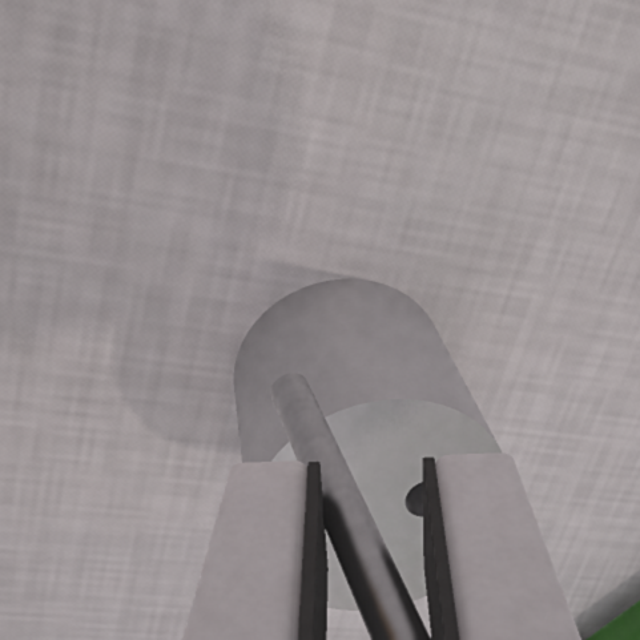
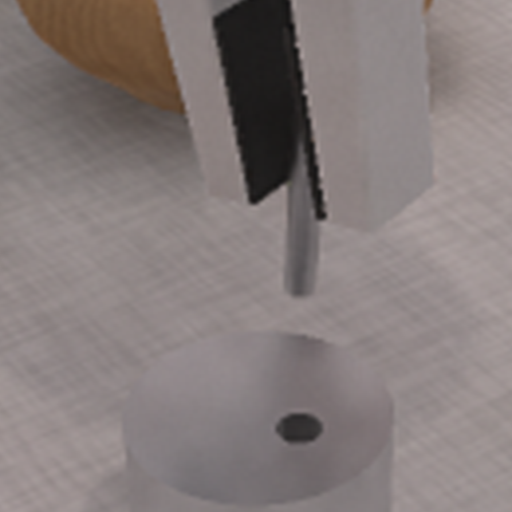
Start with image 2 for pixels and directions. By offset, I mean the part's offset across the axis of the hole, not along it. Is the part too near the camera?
No

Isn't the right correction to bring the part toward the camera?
Yes

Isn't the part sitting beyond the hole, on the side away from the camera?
Yes

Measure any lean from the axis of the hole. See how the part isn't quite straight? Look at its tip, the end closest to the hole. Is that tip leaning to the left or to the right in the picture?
Left

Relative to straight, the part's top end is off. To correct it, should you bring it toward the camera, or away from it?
away
